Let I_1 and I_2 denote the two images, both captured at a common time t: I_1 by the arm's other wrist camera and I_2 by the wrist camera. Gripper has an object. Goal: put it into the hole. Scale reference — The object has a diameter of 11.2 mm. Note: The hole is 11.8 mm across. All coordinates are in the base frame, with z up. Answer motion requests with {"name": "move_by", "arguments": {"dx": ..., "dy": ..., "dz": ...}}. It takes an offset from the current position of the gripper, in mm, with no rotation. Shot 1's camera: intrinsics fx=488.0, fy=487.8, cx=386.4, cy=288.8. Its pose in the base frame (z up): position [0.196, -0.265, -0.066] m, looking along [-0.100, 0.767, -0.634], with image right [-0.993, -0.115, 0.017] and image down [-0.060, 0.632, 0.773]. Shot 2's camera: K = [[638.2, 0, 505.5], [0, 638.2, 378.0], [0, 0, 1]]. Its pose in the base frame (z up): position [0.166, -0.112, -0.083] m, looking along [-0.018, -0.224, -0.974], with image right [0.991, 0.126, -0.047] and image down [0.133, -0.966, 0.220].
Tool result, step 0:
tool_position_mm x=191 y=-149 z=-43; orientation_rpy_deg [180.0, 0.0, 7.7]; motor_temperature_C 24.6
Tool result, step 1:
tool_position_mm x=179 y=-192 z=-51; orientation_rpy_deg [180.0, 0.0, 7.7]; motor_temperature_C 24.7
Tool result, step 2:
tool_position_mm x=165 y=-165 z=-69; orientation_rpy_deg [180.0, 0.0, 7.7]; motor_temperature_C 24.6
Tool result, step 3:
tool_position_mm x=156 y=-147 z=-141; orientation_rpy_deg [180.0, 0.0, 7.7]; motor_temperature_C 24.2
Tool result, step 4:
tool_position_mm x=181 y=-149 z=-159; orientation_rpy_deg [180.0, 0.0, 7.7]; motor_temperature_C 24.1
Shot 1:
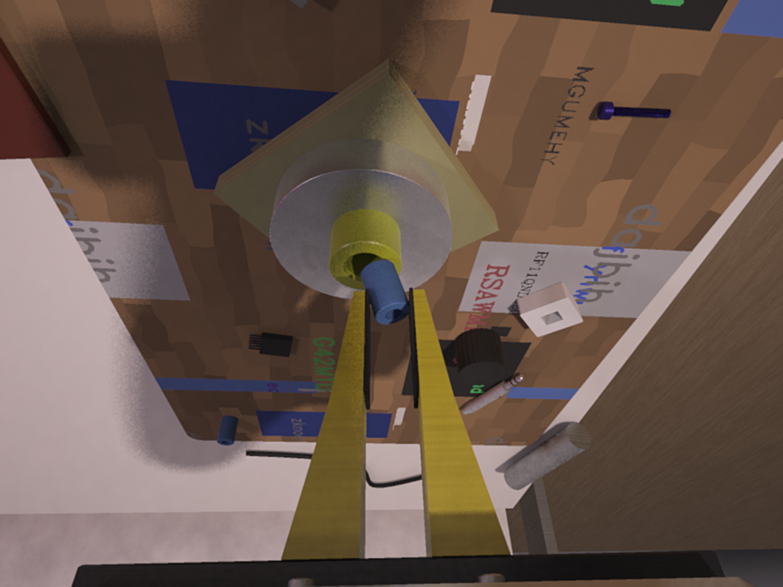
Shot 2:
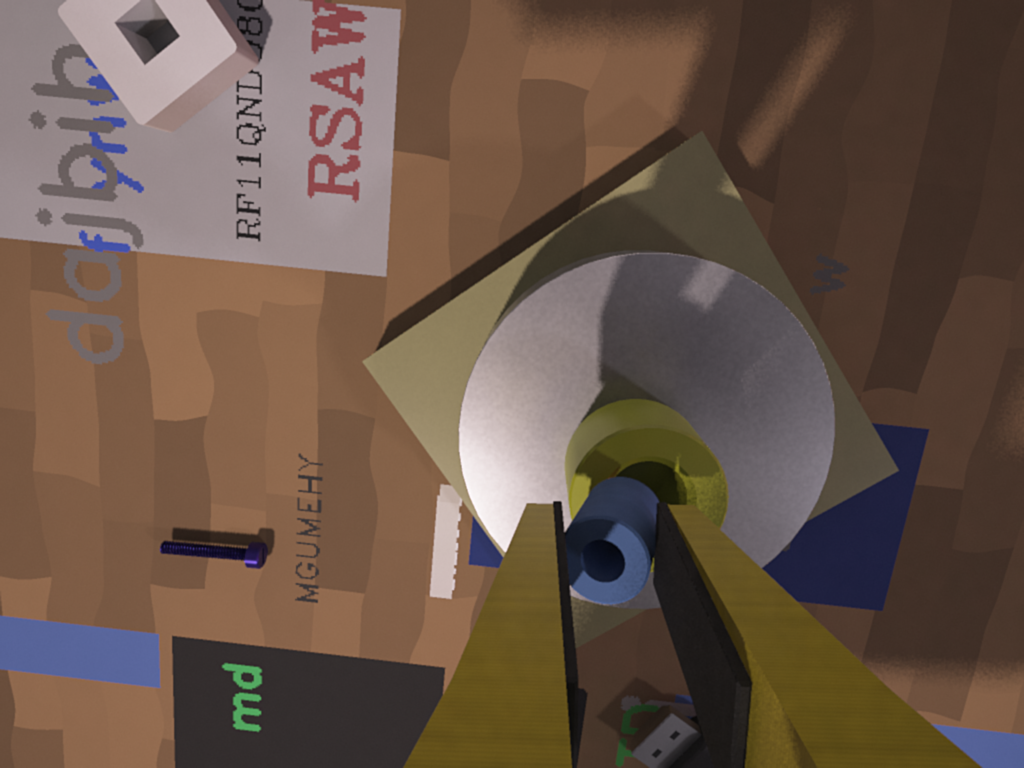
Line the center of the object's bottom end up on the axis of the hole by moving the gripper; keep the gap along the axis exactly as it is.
{"name": "move_by", "arguments": {"dx": 4, "dy": 1, "dz": 0}}
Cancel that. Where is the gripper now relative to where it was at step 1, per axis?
x=2 y=43 z=-108
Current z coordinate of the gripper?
-159
